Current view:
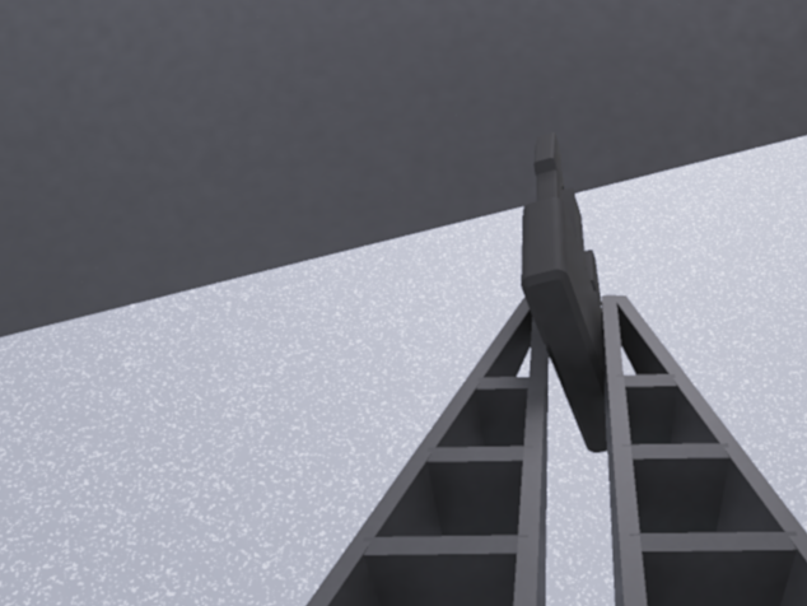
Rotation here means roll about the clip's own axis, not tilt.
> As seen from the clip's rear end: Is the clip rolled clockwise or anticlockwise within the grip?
anticlockwise
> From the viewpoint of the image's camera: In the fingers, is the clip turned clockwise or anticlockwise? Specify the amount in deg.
15 degrees anticlockwise
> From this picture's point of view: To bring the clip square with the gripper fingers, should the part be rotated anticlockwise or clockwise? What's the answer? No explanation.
clockwise
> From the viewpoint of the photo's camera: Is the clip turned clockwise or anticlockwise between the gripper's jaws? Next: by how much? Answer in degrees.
15 degrees anticlockwise
